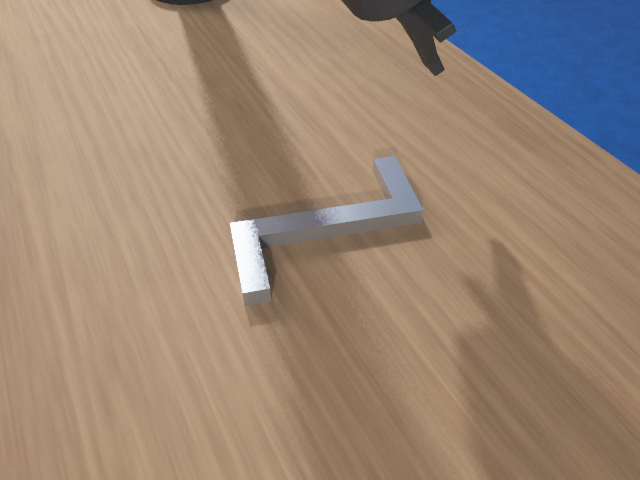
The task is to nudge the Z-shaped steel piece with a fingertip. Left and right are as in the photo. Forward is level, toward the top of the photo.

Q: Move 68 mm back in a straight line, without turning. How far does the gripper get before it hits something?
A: All the way
